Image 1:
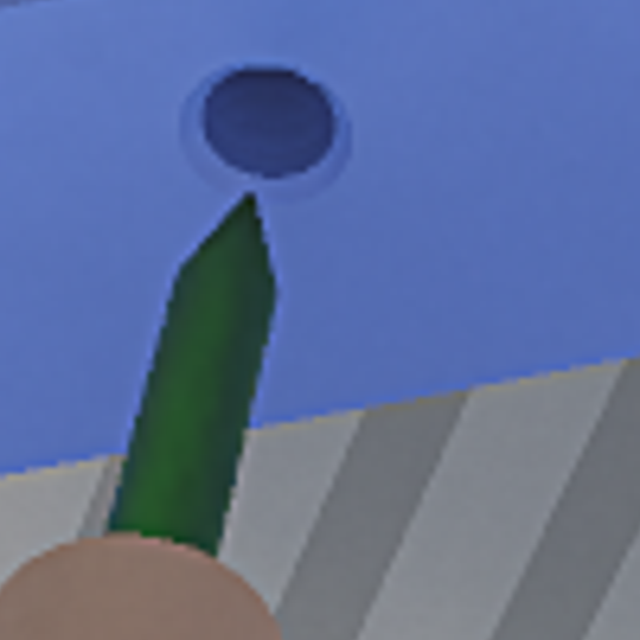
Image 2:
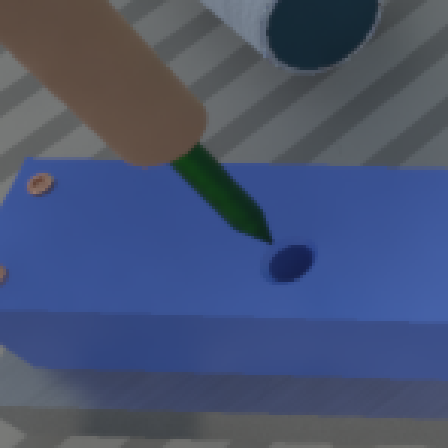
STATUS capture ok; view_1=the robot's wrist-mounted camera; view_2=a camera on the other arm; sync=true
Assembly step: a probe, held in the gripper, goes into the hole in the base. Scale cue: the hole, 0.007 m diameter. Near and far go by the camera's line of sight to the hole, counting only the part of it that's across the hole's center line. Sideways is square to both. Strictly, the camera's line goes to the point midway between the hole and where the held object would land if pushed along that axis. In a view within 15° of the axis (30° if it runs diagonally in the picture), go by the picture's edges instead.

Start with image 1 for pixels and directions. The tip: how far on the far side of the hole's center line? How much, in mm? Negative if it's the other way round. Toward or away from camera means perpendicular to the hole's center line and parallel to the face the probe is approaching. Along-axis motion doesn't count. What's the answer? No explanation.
0.0
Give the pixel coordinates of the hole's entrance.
[265, 133]
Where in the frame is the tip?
[249, 199]
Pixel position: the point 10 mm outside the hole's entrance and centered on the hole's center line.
[236, 250]
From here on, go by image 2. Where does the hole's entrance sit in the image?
[288, 260]
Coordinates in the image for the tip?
[271, 242]
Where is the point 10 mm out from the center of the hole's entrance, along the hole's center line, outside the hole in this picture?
[258, 228]
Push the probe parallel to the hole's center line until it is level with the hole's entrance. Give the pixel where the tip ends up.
[288, 260]
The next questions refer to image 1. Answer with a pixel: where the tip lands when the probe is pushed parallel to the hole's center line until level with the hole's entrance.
[265, 133]
